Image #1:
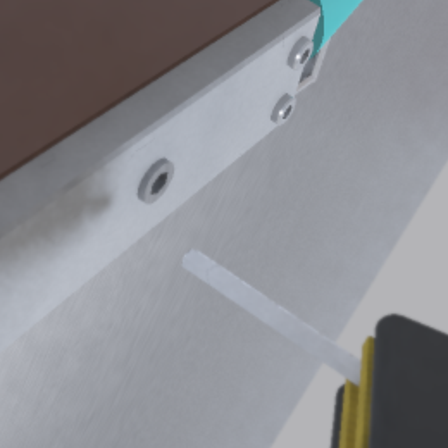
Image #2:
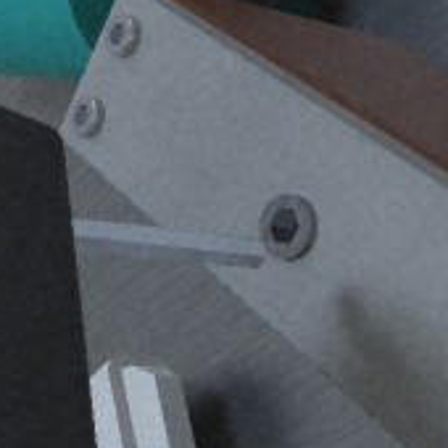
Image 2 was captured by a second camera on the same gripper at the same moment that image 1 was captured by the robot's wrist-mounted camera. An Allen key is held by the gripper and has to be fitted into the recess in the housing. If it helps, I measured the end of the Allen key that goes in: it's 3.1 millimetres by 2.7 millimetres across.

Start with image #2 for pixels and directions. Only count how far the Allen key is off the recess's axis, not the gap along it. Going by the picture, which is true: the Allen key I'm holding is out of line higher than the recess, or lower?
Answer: lower

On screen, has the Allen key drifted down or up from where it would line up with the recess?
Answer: Down

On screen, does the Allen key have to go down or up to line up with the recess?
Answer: Up

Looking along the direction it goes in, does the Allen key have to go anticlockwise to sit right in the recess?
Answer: Yes

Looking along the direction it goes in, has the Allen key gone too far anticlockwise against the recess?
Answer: No

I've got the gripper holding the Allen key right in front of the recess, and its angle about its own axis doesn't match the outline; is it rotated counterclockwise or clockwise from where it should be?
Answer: It's rotated 10° clockwise from where it should be.

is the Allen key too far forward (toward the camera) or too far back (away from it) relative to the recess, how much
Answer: too far forward, 7.1 mm
